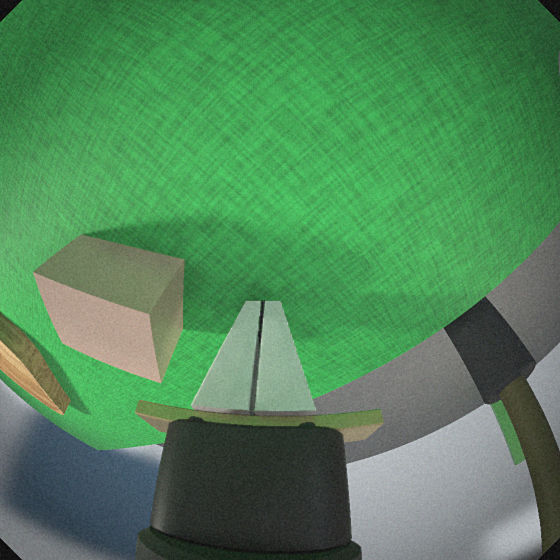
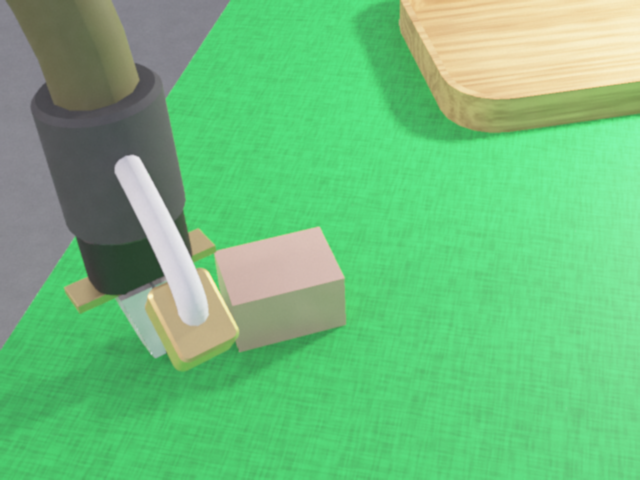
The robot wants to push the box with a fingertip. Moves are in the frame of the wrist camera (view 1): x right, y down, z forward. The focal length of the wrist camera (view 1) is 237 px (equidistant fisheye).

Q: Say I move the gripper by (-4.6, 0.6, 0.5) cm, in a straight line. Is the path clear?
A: No.
